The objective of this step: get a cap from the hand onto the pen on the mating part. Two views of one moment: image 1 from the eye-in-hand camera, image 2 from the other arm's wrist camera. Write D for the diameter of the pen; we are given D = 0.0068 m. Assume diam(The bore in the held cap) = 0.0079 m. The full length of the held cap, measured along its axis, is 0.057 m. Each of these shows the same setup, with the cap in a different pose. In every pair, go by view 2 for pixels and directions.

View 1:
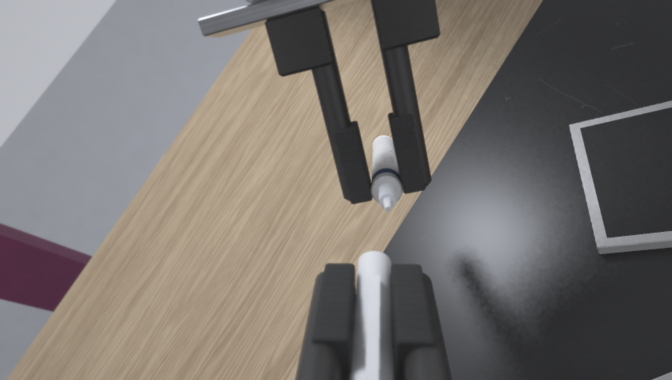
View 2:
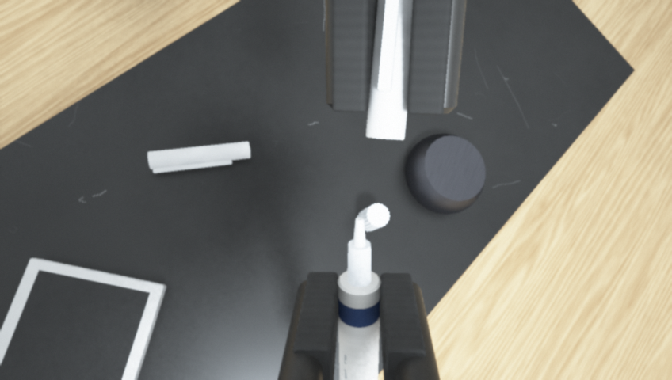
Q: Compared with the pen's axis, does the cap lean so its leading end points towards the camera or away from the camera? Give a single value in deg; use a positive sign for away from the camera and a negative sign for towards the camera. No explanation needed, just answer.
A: -18
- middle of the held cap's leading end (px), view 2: (384, 138)

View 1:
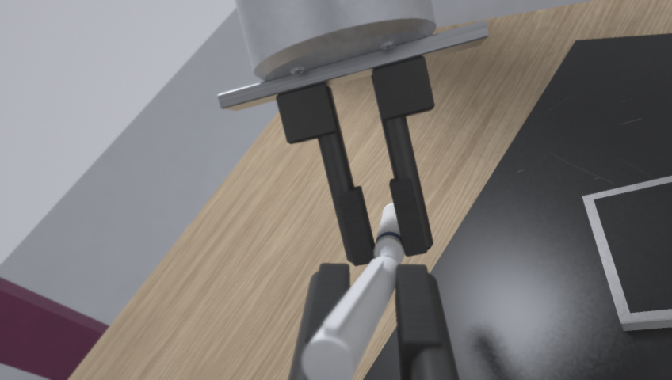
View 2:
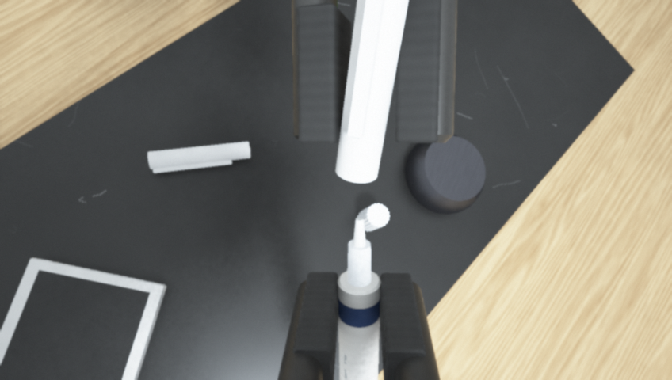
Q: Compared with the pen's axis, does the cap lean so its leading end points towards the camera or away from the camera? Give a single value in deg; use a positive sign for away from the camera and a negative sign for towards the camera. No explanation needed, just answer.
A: 3
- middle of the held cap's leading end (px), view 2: (356, 174)

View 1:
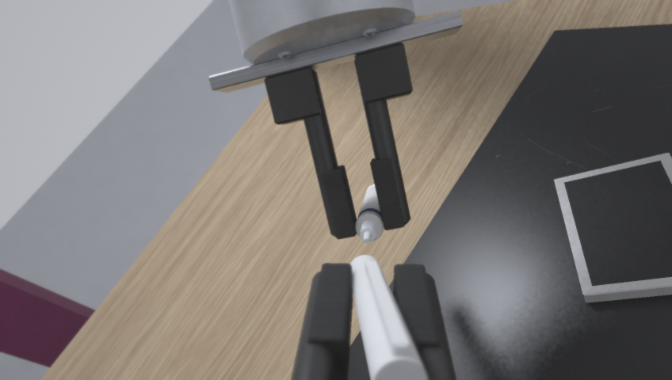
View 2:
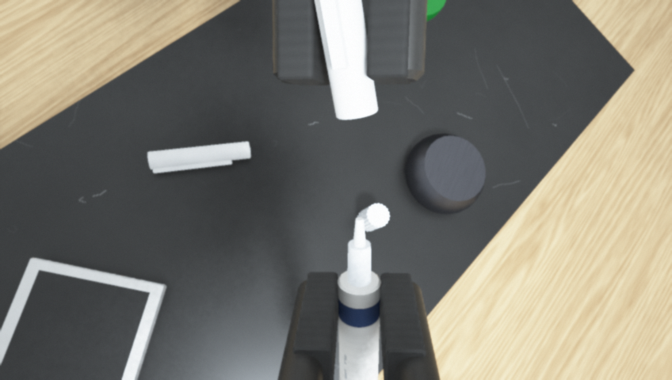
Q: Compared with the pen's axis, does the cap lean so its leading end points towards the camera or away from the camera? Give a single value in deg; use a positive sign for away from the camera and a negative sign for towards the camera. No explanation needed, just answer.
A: -3
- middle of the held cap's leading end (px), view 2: (357, 114)

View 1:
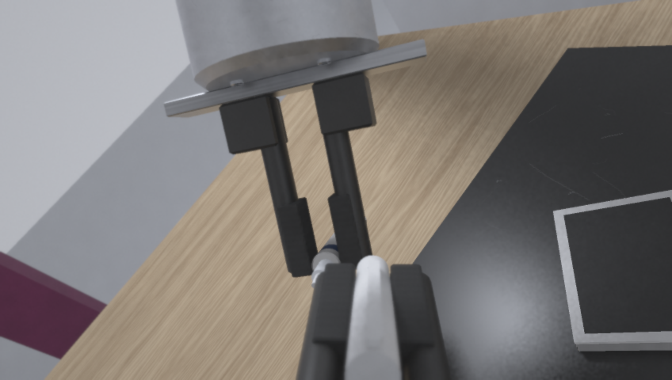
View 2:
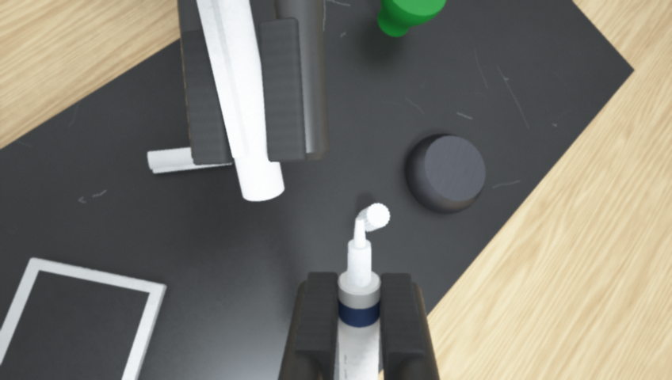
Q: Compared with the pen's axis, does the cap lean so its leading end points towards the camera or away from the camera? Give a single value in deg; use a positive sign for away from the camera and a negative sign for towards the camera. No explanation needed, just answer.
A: -2
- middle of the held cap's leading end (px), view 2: (263, 192)
